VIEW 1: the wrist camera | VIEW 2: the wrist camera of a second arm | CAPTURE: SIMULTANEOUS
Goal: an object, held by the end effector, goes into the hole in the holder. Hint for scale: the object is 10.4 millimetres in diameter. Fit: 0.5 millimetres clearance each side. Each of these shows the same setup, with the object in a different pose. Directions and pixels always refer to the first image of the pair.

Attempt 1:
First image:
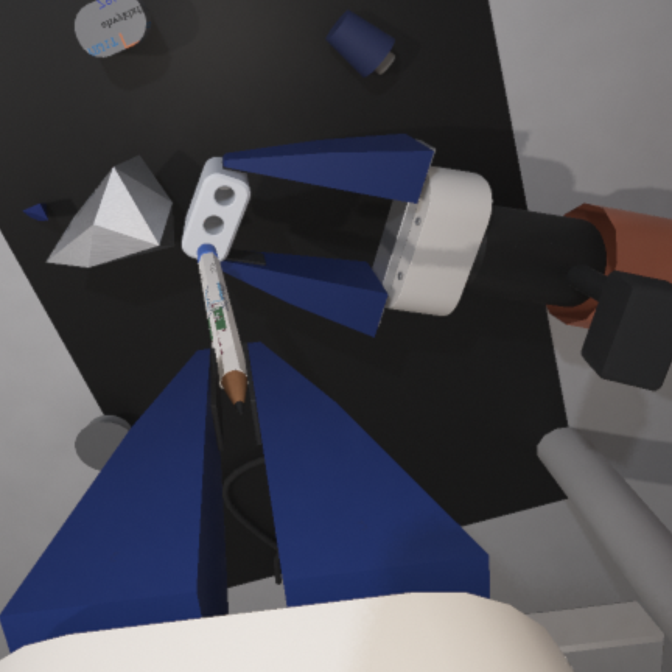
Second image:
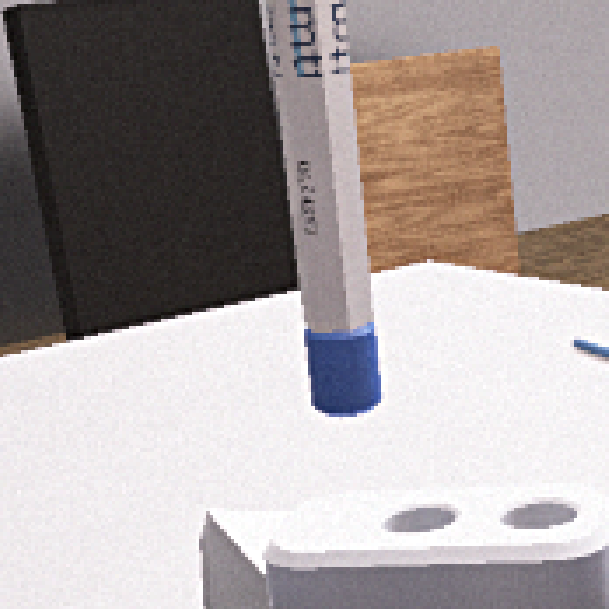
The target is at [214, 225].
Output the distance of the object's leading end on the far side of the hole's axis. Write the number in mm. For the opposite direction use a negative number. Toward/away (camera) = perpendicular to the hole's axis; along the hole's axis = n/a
8

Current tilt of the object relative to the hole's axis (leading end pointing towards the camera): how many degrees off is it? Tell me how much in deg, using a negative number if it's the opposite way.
-1

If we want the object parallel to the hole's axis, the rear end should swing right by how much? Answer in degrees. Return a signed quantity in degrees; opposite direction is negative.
-6

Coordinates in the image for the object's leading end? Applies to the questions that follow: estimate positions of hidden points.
[206, 251]

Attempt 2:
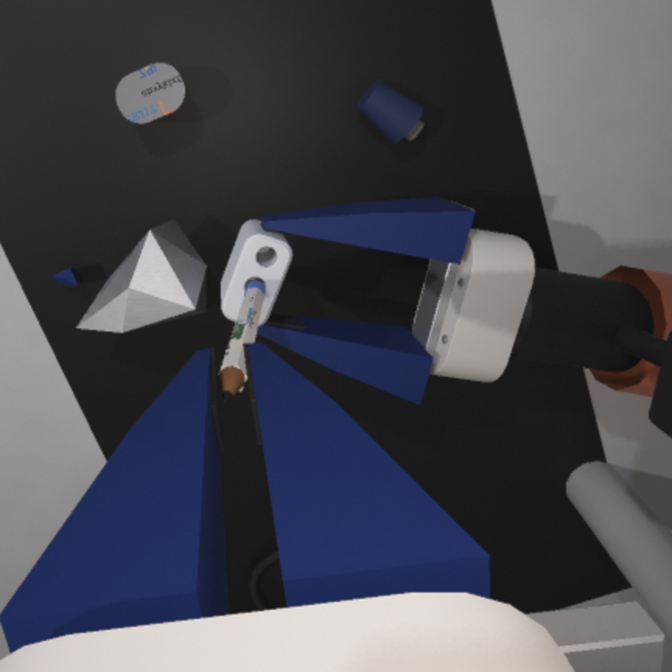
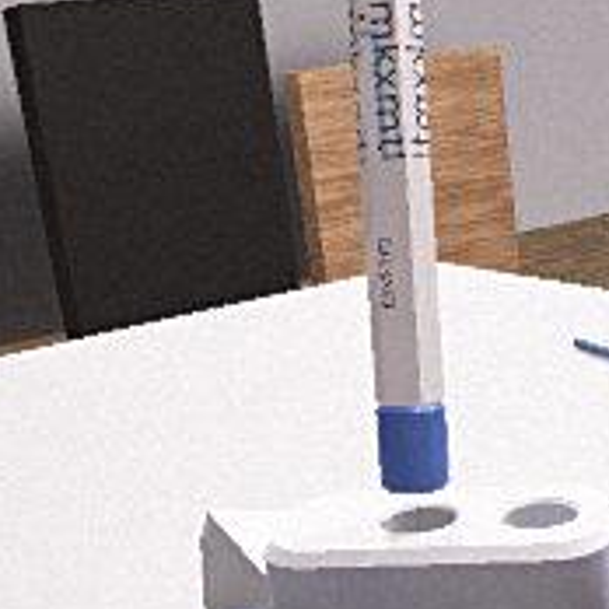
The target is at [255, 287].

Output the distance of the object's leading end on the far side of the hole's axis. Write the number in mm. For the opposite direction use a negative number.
0

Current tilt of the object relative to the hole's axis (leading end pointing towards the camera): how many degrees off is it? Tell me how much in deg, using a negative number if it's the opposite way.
-6

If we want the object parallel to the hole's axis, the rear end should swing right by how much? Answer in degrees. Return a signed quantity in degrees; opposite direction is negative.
7

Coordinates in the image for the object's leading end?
[255, 290]
